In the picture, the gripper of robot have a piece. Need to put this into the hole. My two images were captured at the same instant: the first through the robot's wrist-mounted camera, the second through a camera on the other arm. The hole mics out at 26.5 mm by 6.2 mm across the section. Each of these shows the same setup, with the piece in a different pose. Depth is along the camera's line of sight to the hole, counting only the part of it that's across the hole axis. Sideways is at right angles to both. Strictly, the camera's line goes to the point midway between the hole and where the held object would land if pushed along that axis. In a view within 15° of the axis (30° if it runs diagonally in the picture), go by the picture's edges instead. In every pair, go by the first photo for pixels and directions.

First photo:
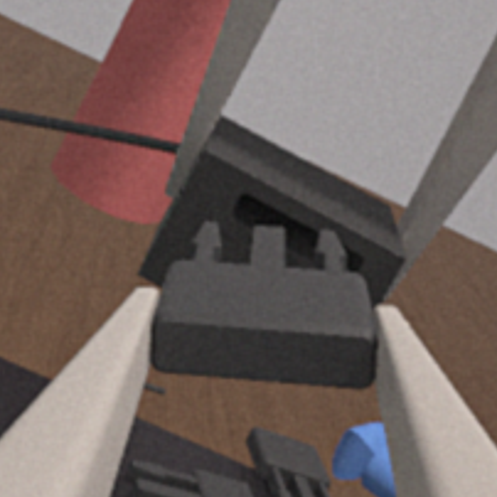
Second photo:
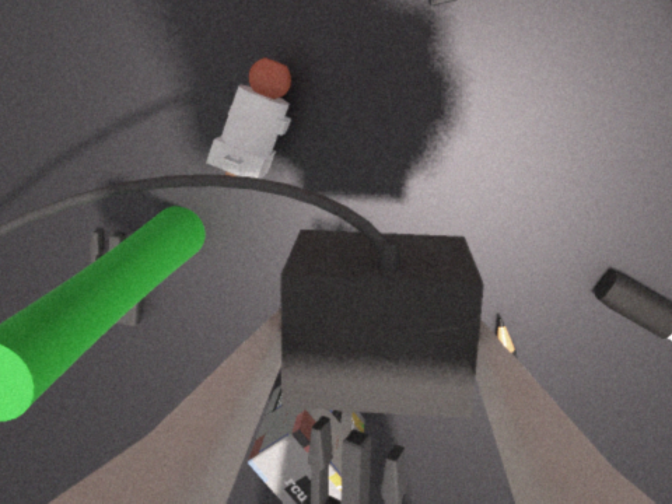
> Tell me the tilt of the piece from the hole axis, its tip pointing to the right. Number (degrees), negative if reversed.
-1
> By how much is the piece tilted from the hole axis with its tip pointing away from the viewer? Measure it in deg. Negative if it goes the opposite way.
1
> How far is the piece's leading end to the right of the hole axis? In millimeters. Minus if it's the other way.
-5
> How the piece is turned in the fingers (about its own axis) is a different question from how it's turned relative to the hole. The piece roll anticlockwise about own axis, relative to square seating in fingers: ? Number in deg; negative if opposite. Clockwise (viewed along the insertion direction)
0
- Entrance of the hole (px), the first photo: [296, 237]
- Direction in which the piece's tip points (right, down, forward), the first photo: [0.08, -0.08, 0.99]

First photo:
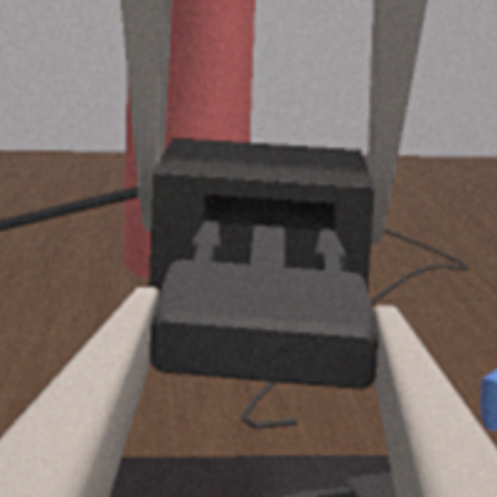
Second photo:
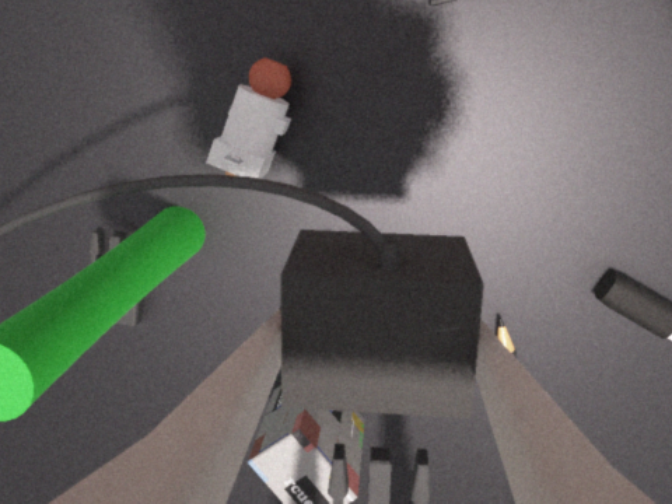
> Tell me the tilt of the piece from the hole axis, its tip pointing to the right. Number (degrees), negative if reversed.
0
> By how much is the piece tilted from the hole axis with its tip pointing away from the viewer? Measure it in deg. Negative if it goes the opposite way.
0
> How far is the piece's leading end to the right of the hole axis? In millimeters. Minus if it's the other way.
0
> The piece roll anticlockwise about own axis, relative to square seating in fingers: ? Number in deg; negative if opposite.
0
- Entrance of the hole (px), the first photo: [269, 214]
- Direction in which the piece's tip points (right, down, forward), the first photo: [0.08, -0.08, 0.99]

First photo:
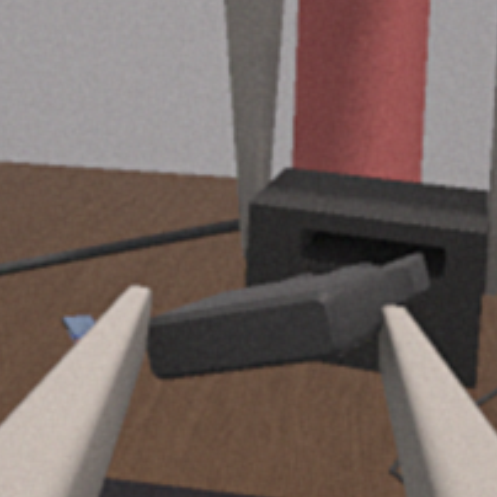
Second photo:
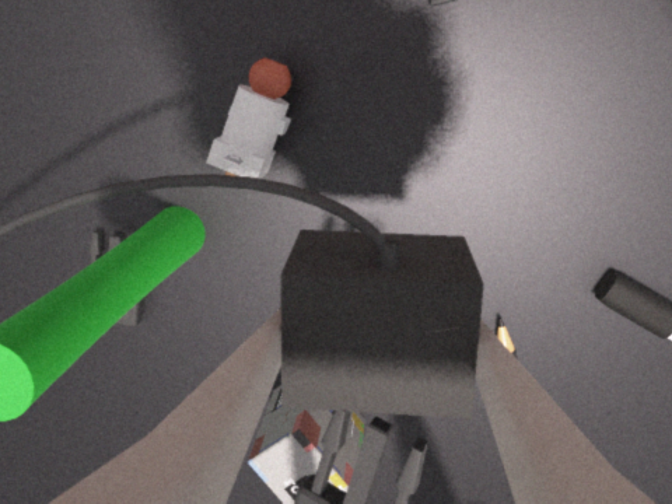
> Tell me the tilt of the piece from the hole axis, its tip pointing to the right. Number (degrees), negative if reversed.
16
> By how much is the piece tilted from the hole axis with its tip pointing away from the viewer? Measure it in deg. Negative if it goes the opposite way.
1
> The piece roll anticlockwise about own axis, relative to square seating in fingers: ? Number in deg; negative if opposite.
18
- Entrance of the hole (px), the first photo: [371, 254]
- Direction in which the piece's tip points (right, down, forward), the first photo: [0.51, 0.08, 0.86]

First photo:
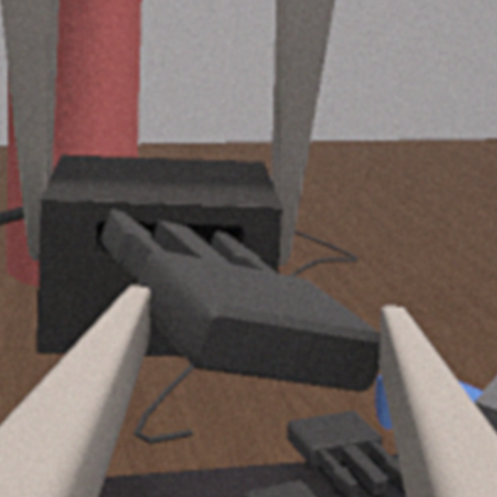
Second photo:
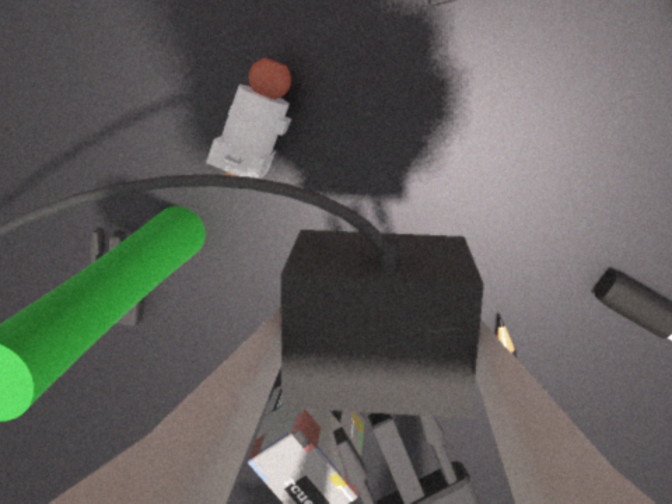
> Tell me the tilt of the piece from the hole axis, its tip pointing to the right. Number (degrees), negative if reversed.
-22
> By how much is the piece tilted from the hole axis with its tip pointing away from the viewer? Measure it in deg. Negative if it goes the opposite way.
-2
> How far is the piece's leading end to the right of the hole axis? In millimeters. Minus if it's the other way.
-1
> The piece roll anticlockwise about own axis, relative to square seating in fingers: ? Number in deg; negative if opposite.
-17
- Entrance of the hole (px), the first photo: [170, 239]
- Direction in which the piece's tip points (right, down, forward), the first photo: [-0.41, -0.12, 0.90]
